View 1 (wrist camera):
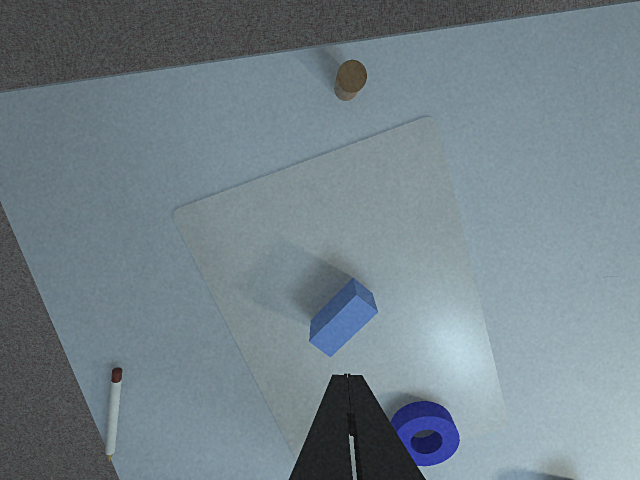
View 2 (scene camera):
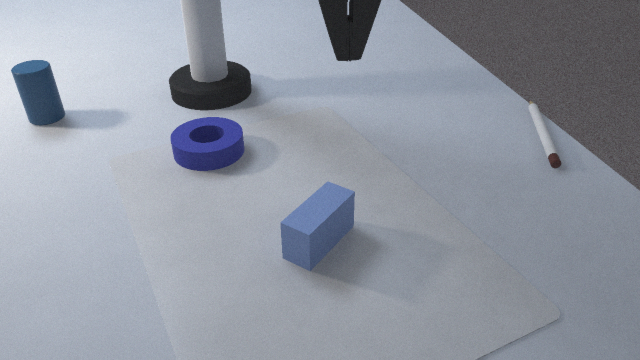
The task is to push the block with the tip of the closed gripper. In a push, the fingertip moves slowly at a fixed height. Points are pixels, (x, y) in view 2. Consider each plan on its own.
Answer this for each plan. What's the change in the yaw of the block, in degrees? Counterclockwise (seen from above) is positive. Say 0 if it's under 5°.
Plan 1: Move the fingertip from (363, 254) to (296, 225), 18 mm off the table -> -49
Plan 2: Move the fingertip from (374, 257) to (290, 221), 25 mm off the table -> -46
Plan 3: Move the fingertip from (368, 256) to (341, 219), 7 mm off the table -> 32
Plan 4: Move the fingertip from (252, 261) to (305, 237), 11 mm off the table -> 0
